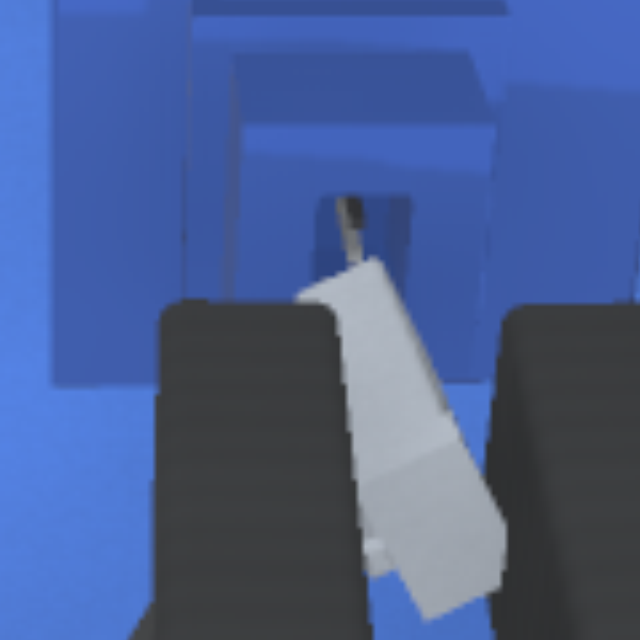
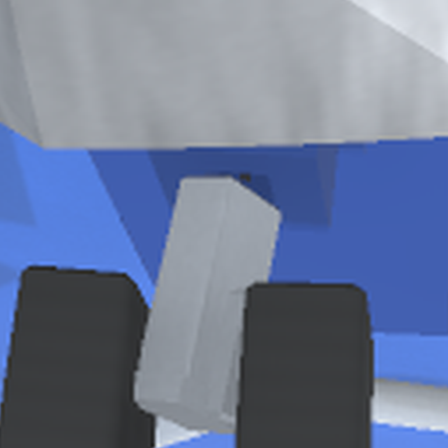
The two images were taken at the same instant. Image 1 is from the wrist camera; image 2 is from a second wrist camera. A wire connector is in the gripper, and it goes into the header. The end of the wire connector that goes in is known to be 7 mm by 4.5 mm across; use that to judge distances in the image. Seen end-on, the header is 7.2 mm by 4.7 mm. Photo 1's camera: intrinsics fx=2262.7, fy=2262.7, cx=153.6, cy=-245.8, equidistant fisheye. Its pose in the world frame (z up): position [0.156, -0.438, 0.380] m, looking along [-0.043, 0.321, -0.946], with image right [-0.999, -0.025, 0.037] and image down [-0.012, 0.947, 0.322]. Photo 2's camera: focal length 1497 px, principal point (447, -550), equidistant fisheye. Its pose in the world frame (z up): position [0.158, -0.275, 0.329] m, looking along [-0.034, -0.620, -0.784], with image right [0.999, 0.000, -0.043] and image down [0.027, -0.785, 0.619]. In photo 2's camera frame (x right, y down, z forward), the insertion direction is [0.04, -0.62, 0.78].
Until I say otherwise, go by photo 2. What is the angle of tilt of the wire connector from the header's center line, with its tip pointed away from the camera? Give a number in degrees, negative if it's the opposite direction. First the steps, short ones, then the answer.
If it were straight, the wire connector would be seen about 68° from end-on
It's seen about 71° from end-on
Its tail end leans 71 - 68 = 3° away from the camera, so its tip points toward the camera
Answer: -3
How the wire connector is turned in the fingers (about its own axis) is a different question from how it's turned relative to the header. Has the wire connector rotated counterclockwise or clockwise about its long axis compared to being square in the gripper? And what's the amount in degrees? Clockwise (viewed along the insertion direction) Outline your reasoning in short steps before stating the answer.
Across its tip, its midline runs from (207, 194) to (258, 192)
Square in the fingers, that would run from (202, 188) to (263, 198)
So it's rolled about 27° counterclockwise
Answer: counterclockwise, 27 deg
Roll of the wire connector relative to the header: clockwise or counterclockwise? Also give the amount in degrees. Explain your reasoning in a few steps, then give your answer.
Across its tip, its midline runs from (207, 194) to (258, 192)
Matched to the header, that would run from (202, 188) to (263, 198)
So it's rolled about 27° counterclockwise
Answer: counterclockwise, 27 deg
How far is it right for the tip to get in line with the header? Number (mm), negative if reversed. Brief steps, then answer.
Tip at (232, 193), header at (241, 191)
Gap along the axis ≈ 1.5 mm
Pushed straight in, it lands at (234, 175)
Its miss has a component of 8.4 px left
Scale that way ≈ 13.72 px/mm
Offset = 8.4 / 13.72 = 0.6 mm
Answer: 0.6
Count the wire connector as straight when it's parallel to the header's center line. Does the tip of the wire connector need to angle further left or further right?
Further left
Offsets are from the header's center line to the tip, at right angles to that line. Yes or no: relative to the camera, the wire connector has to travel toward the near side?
No
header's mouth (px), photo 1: (360, 257)
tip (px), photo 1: (362, 325)
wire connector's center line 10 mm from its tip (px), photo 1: (405, 437)
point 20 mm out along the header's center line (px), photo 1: (416, 504)
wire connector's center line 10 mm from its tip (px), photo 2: (205, 319)
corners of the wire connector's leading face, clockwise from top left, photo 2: (179, 175), (231, 174), (284, 210), (233, 211)
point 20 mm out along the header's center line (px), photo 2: (209, 442)
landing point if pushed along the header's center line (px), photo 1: (358, 309)
